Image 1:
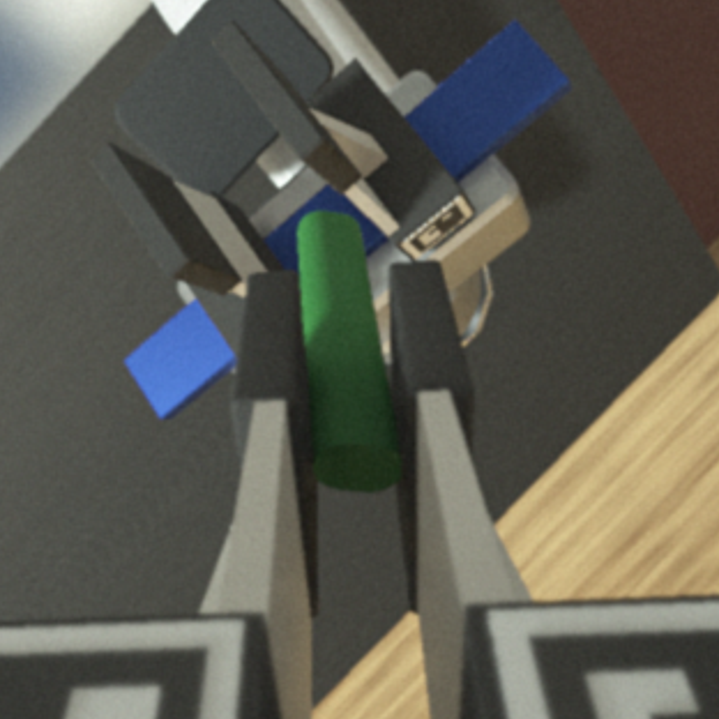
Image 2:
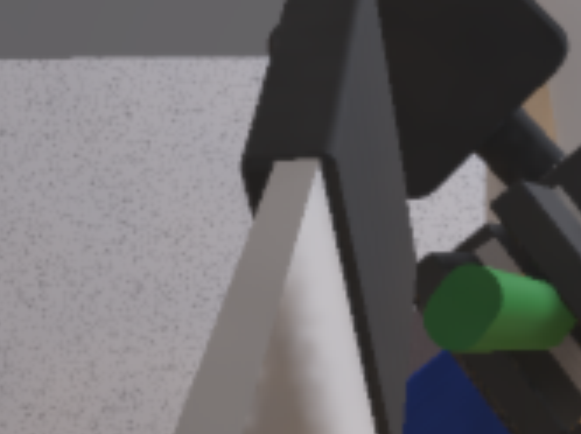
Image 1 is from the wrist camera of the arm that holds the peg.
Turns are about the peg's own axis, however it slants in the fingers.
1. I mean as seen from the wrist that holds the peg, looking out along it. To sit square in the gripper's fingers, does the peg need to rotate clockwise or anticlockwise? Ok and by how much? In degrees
anticlockwise, 14.8°
